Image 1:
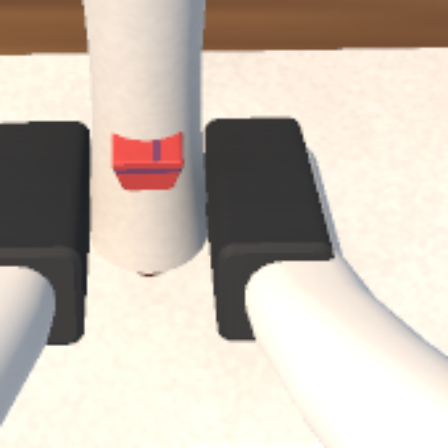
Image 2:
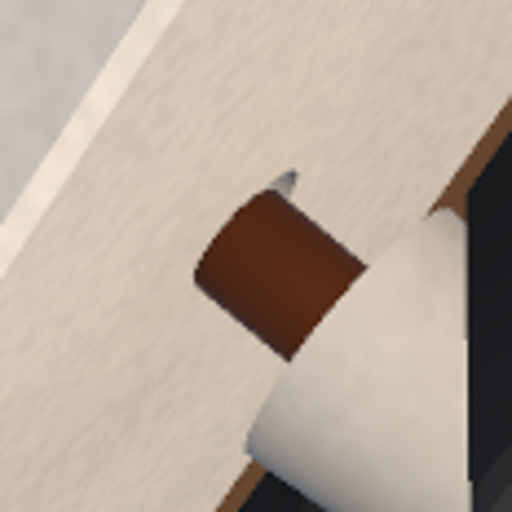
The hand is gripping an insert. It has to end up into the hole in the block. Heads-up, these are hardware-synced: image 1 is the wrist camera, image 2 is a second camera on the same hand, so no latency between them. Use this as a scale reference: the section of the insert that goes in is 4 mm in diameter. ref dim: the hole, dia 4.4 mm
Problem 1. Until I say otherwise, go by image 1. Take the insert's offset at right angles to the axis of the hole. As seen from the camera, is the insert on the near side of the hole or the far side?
near
